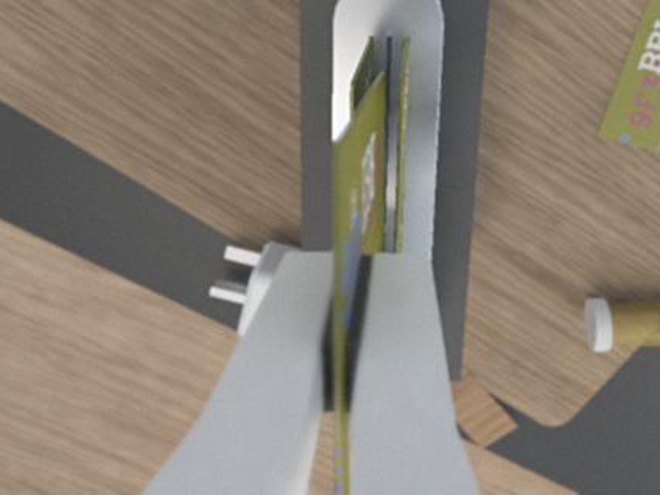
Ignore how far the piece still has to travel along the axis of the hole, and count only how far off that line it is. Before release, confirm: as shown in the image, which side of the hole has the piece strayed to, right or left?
Right
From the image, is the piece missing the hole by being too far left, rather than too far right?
No
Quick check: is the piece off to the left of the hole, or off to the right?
It's off to the right.
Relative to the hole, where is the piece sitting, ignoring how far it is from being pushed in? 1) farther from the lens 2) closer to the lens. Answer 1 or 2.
1
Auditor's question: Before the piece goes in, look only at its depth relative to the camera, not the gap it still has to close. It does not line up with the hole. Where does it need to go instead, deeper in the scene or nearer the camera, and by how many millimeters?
Nearer the camera, 2 mm
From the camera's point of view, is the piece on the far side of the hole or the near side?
The far side
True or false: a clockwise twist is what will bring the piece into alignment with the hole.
True
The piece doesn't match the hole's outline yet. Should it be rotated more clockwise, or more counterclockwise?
It should be rotated more clockwise.
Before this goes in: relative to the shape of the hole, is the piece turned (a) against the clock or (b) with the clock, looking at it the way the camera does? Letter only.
a
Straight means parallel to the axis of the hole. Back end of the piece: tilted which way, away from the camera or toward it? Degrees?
Toward the camera, 8°
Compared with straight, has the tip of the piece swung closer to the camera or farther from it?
farther
